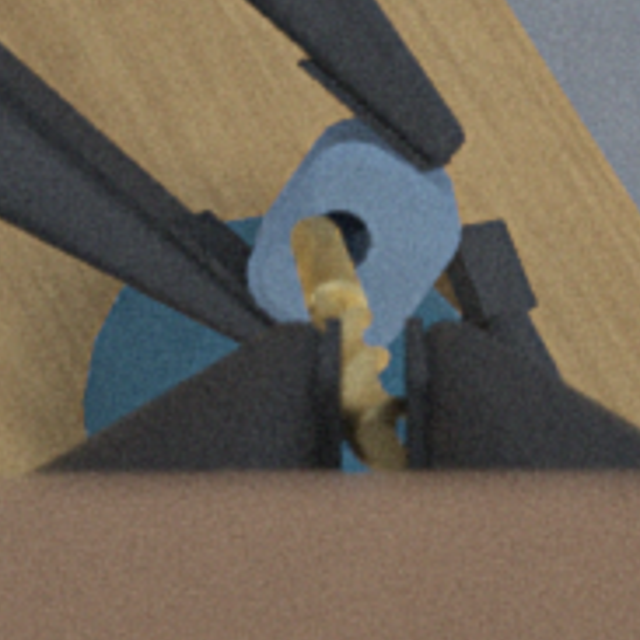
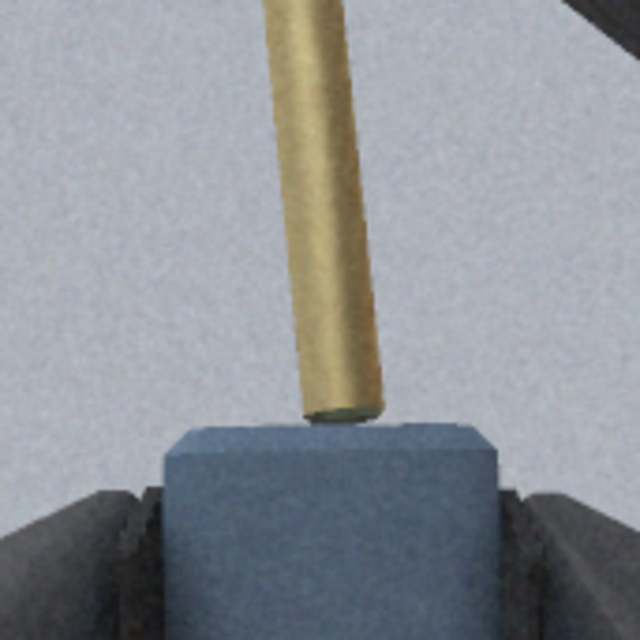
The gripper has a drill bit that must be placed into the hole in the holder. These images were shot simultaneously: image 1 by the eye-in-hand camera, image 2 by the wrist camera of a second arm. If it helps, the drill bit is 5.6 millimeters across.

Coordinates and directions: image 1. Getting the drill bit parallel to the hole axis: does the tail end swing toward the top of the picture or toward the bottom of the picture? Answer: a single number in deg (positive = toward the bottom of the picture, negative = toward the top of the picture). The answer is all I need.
1.1

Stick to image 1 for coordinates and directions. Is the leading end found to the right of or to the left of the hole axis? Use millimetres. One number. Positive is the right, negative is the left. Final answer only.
-2.7

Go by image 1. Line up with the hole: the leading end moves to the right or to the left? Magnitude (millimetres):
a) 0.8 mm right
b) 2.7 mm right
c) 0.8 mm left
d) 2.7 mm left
b
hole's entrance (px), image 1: (339, 241)
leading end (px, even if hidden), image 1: (314, 239)
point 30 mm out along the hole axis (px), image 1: (331, 310)
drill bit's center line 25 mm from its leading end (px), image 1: (331, 289)
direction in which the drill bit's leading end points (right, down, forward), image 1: [-0.11, -0.16, 0.98]
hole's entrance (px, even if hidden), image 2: (323, 429)
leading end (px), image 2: (345, 421)
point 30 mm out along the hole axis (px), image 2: (315, 1)
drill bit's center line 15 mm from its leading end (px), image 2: (323, 206)
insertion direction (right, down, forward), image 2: [0.02, 1.00, -0.08]
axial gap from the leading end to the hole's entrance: 0.4 mm
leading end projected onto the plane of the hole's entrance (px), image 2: (345, 427)
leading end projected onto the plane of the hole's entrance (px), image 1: (314, 238)

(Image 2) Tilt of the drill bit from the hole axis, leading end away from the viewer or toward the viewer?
toward

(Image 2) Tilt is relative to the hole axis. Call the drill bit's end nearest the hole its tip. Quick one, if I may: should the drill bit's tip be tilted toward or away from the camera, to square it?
Away
